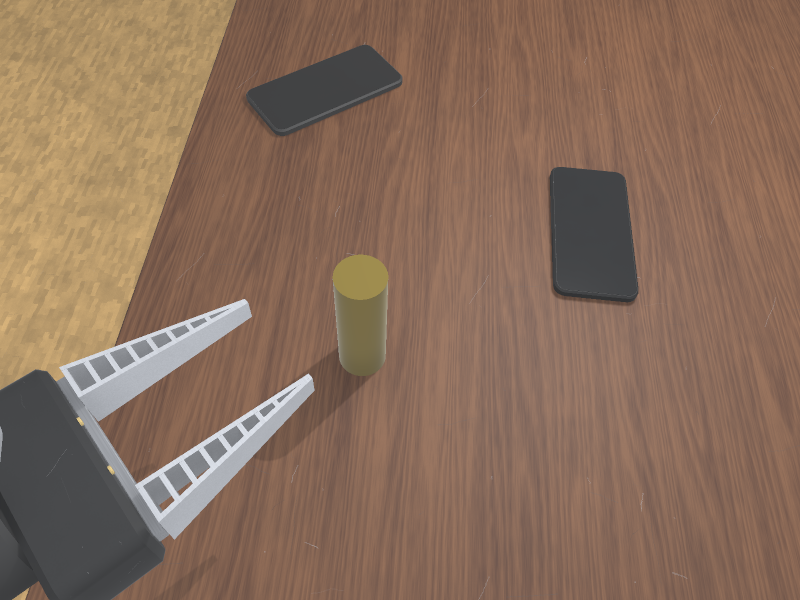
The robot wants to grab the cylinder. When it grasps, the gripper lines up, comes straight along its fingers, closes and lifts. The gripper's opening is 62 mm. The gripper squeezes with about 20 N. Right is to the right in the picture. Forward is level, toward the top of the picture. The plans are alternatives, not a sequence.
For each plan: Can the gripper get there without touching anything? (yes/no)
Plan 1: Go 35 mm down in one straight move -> yes
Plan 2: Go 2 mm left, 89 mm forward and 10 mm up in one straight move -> yes
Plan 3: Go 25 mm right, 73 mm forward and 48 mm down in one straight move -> no
